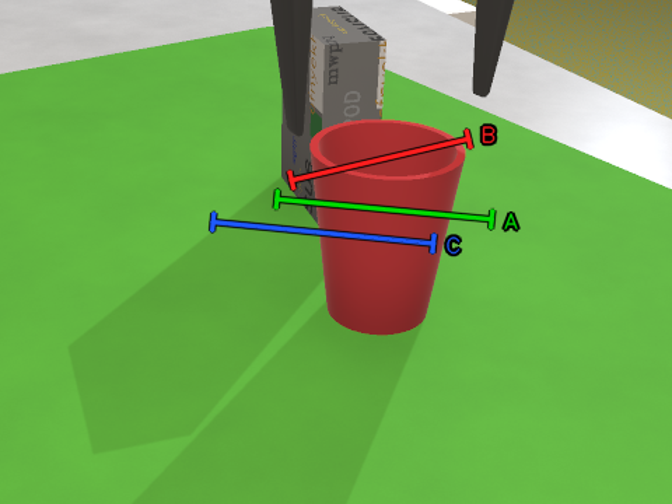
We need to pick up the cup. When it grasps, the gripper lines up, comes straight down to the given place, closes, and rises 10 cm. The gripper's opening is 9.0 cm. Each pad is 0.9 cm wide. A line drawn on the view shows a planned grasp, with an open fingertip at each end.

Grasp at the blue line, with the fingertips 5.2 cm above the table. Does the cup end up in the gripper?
No
